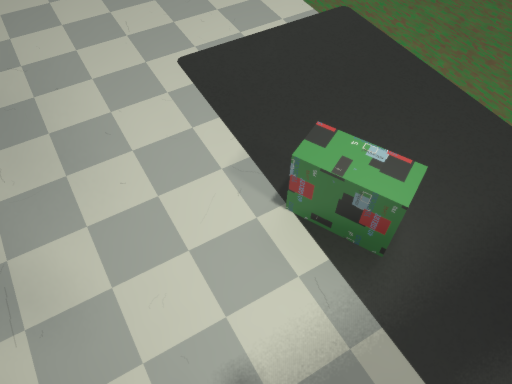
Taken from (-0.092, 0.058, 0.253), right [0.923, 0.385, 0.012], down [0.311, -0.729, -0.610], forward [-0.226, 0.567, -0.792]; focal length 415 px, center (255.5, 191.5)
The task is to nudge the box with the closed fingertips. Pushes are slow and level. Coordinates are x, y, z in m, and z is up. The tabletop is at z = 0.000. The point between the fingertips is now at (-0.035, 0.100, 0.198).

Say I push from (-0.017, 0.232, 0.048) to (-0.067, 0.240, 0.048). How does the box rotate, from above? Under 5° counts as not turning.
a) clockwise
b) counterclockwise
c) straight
c
